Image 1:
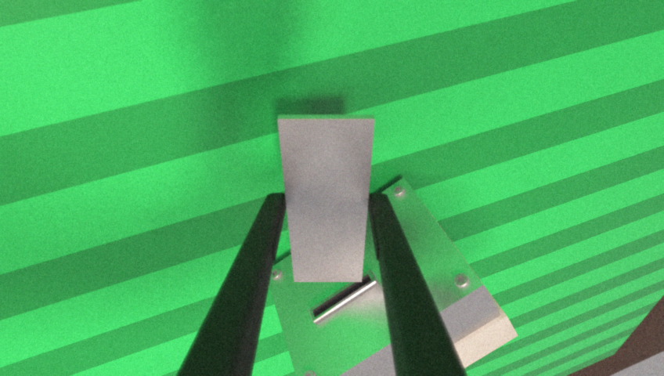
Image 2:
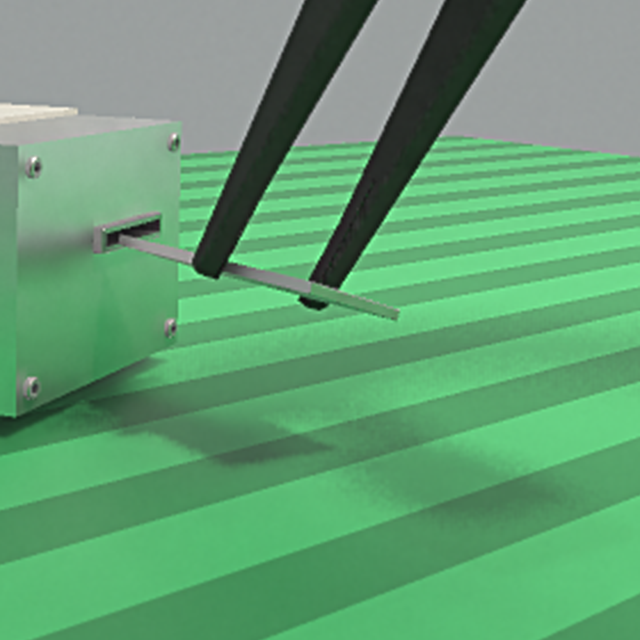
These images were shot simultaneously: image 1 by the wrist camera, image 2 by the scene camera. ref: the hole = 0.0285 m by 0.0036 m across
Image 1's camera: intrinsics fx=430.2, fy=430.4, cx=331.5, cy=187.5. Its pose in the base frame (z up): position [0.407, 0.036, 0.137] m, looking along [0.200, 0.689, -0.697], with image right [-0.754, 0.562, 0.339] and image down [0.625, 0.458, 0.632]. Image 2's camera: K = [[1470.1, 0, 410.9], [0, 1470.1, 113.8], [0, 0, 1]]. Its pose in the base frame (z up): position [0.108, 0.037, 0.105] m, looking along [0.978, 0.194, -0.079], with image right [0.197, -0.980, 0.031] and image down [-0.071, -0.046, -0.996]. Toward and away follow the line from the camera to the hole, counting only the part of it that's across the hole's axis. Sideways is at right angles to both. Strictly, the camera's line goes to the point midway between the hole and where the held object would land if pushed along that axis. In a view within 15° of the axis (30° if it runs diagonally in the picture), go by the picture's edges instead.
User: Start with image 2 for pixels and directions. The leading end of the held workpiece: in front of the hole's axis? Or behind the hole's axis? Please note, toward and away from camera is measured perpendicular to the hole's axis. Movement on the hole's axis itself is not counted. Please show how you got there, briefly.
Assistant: Image 2: tip at [161, 252], hole at [133, 232]
Image 1: tip at [327, 279], hole at [341, 295]
Let g be the gap along the axis, d the offset away from image 2's camera, and s the offset downward in image 2
s ≈ 4.5 mm
In image 2 it looks 7.7 mm out along the axis: 0.88 g + 0.48 d = 7.7
In image 1 it looks -1.7 mm across the axis (down is positive): 0.82 d - 0.58 s = -1.7
Solving: g = 8.1 mm, d = 1.1 mm
Final answer: behind
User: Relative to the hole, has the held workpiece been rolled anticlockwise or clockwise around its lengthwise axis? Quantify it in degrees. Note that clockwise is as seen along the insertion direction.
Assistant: 20° clockwise
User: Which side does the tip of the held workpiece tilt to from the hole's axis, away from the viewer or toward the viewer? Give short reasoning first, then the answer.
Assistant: If it were straight, the held workpiece would be seen about 63° from end-on
It's seen about 34° from end-on
Its tail end leans 63 - 34 = 29° toward the viewer, so its tip points away from the viewer
Final answer: away
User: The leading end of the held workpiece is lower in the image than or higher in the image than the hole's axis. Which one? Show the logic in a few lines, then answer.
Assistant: Tip at [161, 252], hole at [133, 232]
Gap along the axis ≈ 8.1 mm
Pushed straight in, it lands at [134, 250]
Its miss has a component of 17.4 px toward the bottom of the picture
Scale that way ≈ 3.84 px/mm
Offset = 17.4 / 3.84 = 4.5 mm
Final answer: lower
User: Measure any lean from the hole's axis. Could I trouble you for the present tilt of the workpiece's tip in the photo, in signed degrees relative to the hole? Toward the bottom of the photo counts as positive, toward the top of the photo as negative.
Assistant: -5°
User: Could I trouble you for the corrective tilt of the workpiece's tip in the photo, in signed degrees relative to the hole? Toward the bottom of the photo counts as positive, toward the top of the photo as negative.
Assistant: +5°
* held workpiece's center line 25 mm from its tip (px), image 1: [327, 239]
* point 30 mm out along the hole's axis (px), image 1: [304, 266]
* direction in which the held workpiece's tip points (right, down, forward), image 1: [0.00, 0.73, 0.68]
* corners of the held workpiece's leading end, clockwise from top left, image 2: [120, 234], [204, 260], [201, 270], [117, 244]
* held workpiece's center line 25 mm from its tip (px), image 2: [216, 266]
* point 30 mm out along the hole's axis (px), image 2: [238, 241]
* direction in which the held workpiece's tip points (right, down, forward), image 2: [-0.67, -0.07, 0.74]
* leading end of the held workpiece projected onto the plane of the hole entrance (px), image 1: [337, 287]
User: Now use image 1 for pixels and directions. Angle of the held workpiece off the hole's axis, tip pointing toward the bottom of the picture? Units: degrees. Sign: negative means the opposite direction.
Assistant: +27
